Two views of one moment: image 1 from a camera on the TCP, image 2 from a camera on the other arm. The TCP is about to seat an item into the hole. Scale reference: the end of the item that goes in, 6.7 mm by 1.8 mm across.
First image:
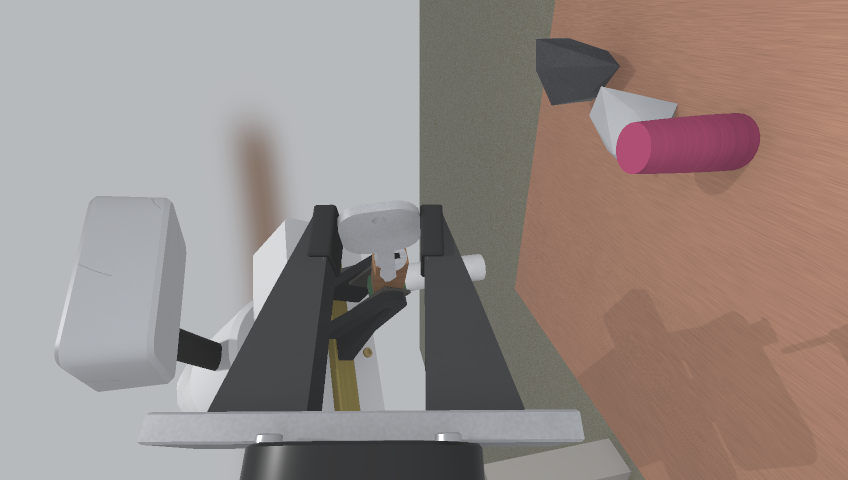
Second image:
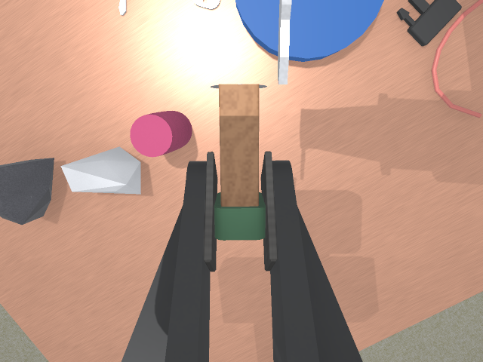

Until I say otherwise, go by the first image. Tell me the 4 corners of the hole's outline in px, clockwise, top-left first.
(380, 254), (399, 252), (400, 258), (381, 260)
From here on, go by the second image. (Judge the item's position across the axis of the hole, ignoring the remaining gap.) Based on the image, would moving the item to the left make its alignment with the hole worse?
No
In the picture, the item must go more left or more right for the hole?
More left
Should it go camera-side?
No.
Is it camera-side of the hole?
Yes.
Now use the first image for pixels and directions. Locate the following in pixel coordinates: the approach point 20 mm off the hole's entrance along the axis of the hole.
(394, 229)
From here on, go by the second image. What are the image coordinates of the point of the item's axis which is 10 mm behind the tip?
(284, 33)
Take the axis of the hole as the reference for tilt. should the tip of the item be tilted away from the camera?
no
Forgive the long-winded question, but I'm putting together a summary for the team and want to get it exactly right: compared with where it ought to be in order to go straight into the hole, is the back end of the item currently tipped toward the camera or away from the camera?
Toward
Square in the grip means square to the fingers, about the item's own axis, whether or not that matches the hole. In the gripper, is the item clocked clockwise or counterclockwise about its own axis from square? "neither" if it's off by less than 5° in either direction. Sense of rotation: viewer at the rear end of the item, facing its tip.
Counterclockwise
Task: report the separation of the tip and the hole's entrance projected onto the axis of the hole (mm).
0.3 mm
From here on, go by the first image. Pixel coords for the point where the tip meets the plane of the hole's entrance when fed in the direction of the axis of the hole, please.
(387, 279)
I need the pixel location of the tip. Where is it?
(387, 279)
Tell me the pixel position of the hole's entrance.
(390, 256)
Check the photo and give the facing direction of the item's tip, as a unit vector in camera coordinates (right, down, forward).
[-0.02, 0.49, 0.87]
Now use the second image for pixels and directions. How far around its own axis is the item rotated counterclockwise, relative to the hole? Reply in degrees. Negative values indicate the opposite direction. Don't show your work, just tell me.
-3
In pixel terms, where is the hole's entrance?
(238, 86)
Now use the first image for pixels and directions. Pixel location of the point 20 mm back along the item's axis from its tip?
(384, 254)
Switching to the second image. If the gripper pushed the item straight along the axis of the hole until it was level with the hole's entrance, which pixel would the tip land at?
(282, 85)
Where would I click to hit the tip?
(282, 84)
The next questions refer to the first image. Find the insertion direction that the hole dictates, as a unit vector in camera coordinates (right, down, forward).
[-0.13, 0.50, 0.85]
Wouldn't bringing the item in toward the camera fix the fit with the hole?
No
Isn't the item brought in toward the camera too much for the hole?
Yes
